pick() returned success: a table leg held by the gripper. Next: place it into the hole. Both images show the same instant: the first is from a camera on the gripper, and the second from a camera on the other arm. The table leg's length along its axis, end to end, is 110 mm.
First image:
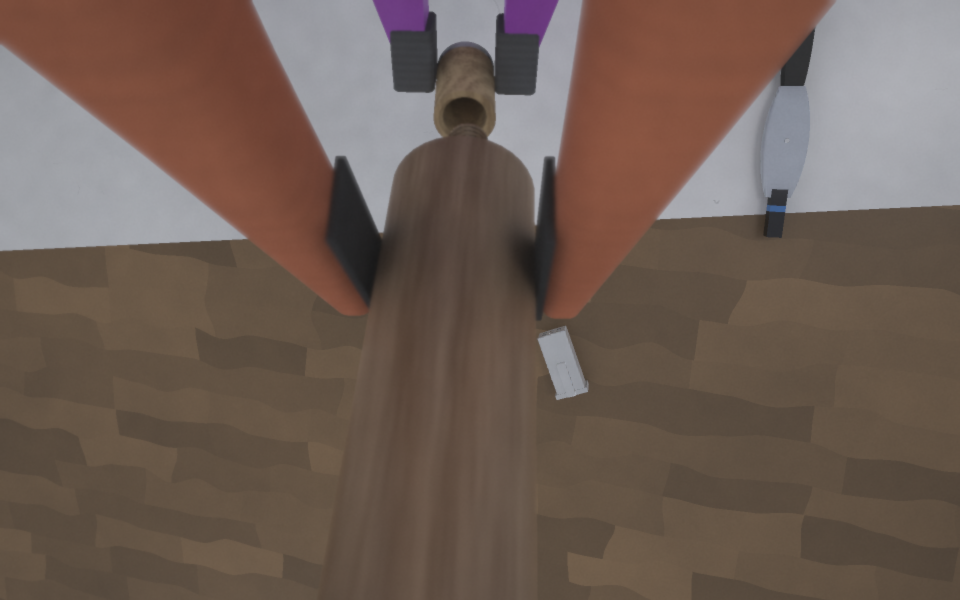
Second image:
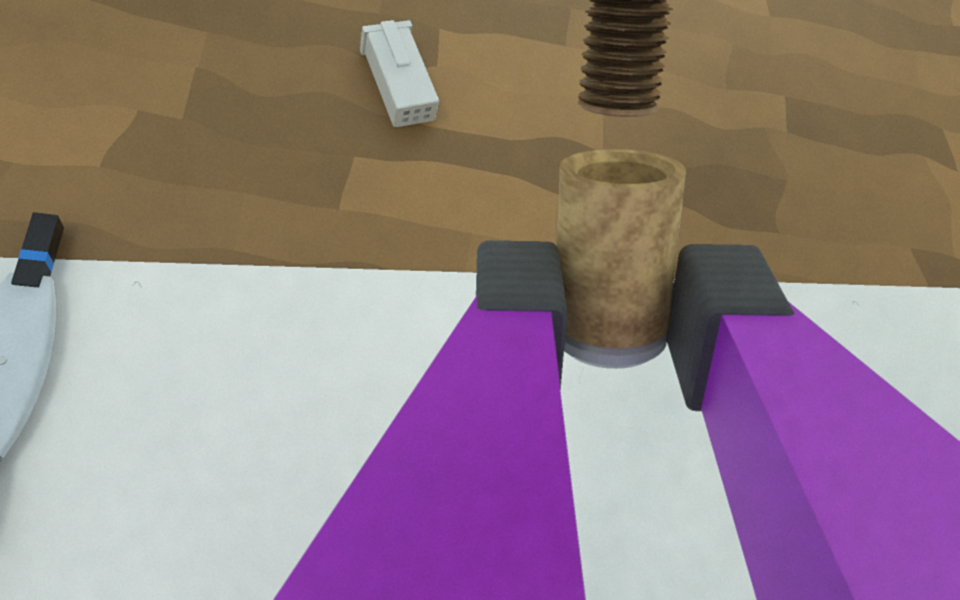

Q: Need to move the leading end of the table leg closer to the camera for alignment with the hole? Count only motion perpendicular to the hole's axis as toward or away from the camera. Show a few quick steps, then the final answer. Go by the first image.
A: The first image: tip at [468, 140], hole at [464, 119]
The second image: tip at [617, 107], hole at [622, 167]
Let g be the gap along the axis, d the offset away from the first image's camera, and s the offset to the right in the first image
s ≈ 0.9 mm
In the first image it looks 4.8 mm out along the axis: 0.54 g + 0.84 d = 4.8
In the second image it looks 7.0 mm out along the axis: 0.95 g + 0.3 d - 0.05 s = 7.0
Solving: g = 7.0 mm, d = 1.2 mm
Answer: Yes

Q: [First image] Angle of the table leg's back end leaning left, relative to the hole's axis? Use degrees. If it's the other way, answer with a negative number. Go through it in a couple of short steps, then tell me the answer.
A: Tip at [468, 140]
50 mm back along its center line: [454, 300]
If it were straight, that would be at [466, 298]
The difference has a component of 11.9 px left
At about 5.36 px/mm, that's 11.9 / 5.36 = 2.2 mm
Its back end leans asin(2.2 / 50) = 3° that way, so its tip points right
Answer: 3

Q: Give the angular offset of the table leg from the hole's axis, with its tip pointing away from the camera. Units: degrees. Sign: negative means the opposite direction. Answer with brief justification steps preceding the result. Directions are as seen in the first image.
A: If it were straight, the table leg would be seen about 35° from end-on
It's seen about 36° from end-on
Its back end leans 36 - 35 = 1° farther from the camera, so its tip points closer to the camera
Answer: -1

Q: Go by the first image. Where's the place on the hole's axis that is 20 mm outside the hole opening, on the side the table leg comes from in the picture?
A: [463, 169]

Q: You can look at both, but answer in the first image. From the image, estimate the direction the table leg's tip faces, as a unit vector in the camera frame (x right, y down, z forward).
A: [0.04, -0.77, 0.64]

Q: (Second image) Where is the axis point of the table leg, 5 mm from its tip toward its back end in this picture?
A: [622, 65]

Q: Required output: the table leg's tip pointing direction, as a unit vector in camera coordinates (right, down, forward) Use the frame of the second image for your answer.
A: [-0.04, 0.89, 0.45]

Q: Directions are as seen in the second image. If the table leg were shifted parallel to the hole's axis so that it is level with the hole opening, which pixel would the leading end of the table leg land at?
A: [613, 164]

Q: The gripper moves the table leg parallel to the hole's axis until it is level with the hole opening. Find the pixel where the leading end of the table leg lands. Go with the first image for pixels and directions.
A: [468, 123]

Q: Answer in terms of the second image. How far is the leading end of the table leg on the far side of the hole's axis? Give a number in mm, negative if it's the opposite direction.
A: 1.1

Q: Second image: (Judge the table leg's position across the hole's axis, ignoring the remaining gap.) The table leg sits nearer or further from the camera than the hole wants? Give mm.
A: Further, 1.1 mm.

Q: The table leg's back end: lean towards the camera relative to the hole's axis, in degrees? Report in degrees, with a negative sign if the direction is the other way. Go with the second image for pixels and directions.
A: -1
